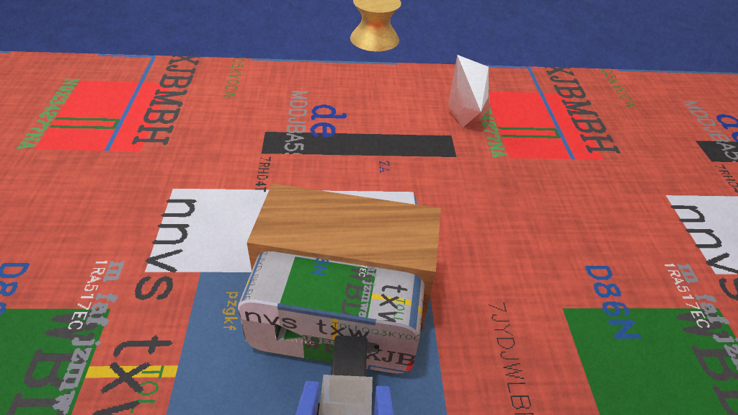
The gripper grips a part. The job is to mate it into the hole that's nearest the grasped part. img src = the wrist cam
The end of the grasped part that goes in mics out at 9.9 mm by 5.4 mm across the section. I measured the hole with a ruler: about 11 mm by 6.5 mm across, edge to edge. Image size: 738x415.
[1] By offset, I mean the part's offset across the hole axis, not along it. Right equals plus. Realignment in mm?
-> 3.4 mm
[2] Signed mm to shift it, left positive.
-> -3.4 mm
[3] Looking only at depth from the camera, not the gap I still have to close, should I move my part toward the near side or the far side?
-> Toward the far side.
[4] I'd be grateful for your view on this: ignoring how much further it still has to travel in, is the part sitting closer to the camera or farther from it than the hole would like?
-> closer
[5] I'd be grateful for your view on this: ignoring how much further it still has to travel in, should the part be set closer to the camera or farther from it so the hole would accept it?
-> farther
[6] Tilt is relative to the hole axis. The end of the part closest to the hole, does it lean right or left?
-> It leans left.
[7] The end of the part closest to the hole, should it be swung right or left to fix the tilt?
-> It should be swung right.
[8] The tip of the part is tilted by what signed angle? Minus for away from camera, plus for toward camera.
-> -11°
